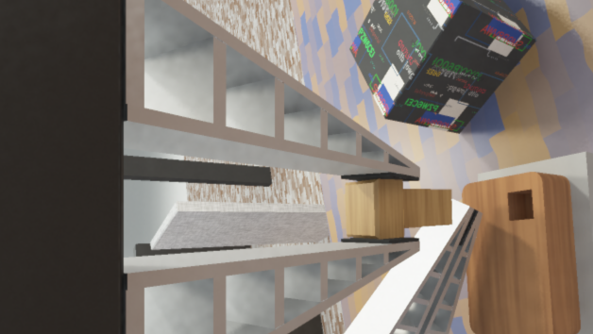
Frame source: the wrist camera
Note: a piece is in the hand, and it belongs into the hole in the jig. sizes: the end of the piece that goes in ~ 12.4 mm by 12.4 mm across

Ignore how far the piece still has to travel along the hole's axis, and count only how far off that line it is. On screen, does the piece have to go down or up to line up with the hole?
Up
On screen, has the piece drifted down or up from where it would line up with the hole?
Down
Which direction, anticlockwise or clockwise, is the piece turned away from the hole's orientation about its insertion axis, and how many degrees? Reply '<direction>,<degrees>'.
clockwise,4.6
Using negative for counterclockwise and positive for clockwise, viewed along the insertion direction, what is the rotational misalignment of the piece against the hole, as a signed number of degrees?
+4.6°
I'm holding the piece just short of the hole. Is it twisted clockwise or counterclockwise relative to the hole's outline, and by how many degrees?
Clockwise, 4.6 degrees.
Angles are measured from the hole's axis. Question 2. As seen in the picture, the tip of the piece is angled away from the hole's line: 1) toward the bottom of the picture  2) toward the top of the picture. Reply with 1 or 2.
2
